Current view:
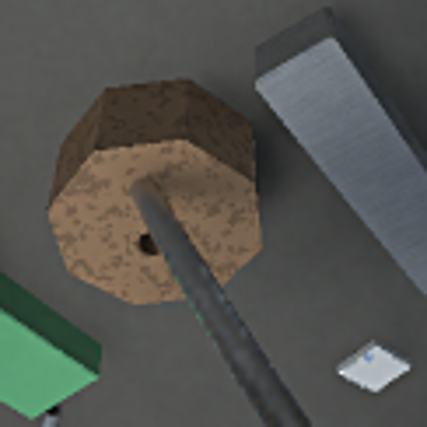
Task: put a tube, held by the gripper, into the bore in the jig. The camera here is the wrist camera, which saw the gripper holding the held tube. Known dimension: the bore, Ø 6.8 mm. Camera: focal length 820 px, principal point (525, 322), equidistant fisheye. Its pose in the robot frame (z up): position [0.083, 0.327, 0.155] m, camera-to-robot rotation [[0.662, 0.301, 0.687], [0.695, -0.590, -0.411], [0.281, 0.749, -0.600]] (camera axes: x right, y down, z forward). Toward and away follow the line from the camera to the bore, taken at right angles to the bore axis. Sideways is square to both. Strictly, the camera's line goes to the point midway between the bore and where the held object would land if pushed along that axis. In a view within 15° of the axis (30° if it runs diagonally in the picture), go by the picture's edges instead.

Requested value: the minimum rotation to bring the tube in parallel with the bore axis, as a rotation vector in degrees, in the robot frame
[15, -16, 0]
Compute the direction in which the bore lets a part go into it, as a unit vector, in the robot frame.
[0.00, 0.00, -1.00]
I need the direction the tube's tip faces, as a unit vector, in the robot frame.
[-0.26, -0.25, -0.93]
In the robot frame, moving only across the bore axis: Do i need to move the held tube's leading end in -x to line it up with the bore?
No
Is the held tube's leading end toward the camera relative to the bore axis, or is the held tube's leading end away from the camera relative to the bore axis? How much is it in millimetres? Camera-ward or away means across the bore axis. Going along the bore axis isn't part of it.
17.5 mm toward
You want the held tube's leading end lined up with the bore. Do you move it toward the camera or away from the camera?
Away
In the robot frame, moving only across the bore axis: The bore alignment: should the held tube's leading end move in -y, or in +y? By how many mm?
14.7 mm -y
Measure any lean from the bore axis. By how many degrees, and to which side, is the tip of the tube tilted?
20° to the left
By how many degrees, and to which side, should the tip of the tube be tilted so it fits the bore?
20° to the right
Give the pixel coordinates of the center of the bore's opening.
(152, 245)
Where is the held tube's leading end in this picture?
(143, 190)
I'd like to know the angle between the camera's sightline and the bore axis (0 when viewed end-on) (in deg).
43
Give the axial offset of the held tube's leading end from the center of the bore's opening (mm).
2.6
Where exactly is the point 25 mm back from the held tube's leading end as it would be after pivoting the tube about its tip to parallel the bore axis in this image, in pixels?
(137, 280)
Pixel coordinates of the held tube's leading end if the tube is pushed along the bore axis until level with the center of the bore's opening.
(144, 182)
